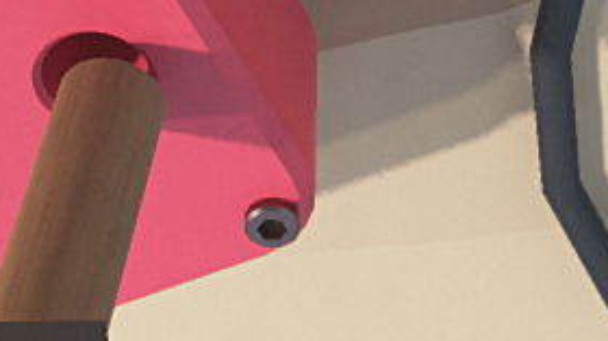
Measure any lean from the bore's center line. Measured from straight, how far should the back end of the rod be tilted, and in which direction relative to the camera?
2°, toward the camera
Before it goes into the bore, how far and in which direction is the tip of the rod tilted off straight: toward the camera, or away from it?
2° toward the camera
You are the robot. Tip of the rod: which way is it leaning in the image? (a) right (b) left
a
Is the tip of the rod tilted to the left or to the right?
The tip is tilted to the right.
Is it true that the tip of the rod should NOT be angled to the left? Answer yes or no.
no
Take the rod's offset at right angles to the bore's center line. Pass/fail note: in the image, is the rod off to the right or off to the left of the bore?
Off to the right
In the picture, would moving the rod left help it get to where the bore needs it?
Yes
